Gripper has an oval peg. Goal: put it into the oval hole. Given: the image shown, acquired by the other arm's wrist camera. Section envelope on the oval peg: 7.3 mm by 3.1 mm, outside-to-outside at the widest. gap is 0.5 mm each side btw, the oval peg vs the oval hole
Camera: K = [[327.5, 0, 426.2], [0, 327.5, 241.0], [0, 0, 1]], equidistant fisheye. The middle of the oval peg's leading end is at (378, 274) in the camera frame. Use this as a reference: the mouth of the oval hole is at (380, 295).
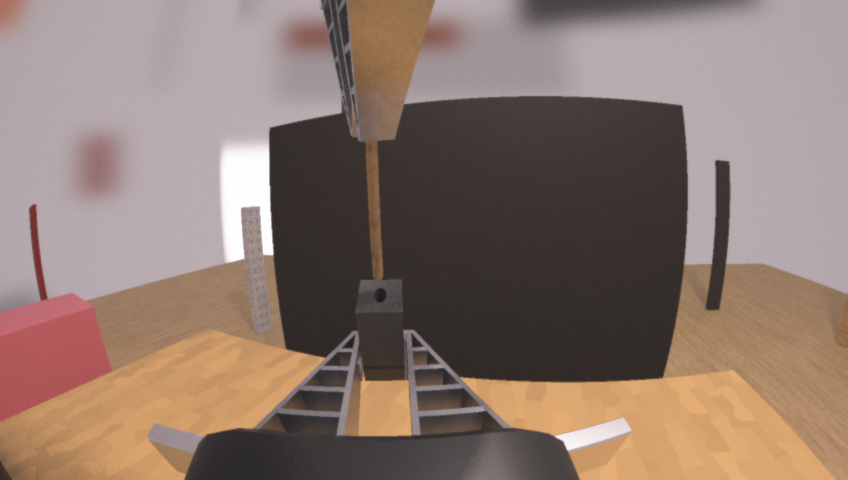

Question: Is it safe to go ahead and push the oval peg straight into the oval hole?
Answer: Yes. It's lined up and straight, so slide it straight in.
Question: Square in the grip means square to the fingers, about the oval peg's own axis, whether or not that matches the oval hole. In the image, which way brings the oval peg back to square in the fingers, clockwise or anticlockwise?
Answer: anticlockwise
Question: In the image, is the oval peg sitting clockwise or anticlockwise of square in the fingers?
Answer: clockwise
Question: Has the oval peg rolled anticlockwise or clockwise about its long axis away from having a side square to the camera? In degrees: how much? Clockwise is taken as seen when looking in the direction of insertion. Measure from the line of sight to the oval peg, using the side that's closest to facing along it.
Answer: clockwise, 5°
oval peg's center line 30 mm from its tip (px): (372, 179)
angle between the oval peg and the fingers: 0°
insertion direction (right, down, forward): [-0.02, 0.91, 0.42]
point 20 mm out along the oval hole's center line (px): (376, 237)
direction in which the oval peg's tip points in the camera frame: [-0.01, 0.91, 0.42]
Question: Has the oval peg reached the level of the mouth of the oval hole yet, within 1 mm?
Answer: no
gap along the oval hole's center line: 7.4 mm
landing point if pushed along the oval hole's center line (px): (379, 294)
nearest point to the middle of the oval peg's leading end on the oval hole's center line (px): (378, 275)
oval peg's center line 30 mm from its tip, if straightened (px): (373, 179)
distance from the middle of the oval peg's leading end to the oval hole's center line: 0.3 mm
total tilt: 0°
